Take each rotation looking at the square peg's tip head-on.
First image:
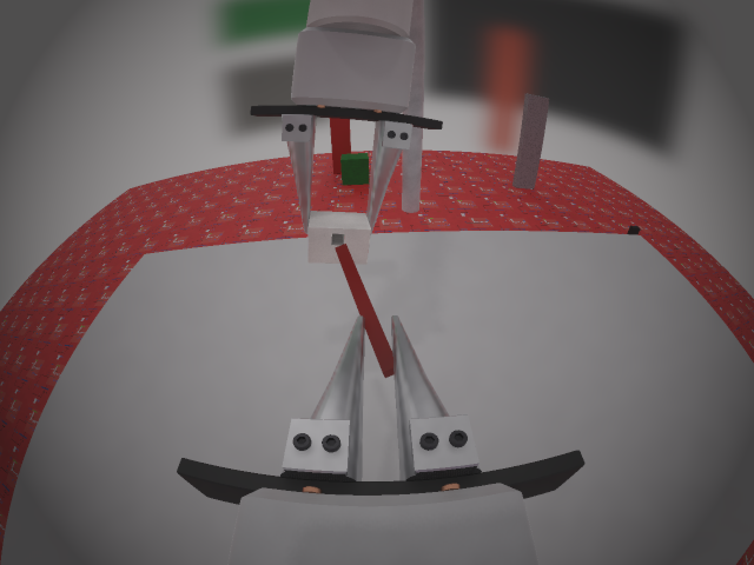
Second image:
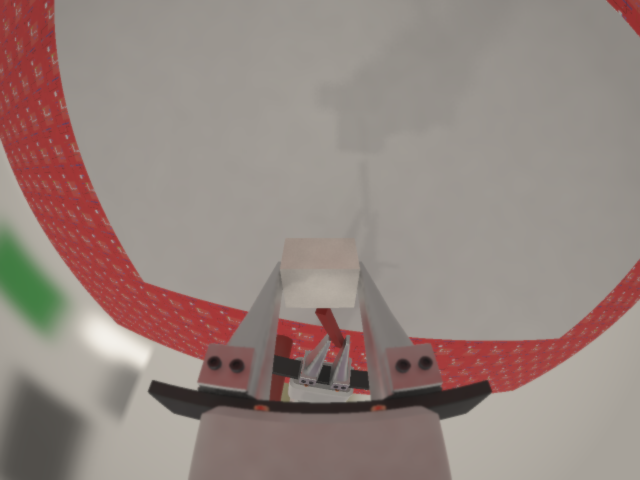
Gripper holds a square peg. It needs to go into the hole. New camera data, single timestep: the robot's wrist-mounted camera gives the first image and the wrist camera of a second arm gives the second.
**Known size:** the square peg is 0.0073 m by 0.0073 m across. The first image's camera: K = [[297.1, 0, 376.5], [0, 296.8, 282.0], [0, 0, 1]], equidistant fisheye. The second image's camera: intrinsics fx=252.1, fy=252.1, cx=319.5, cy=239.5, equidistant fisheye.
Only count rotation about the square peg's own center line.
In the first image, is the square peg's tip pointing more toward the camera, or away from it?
away

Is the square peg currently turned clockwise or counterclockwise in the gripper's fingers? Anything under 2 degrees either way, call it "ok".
clockwise

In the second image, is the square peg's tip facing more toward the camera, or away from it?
toward
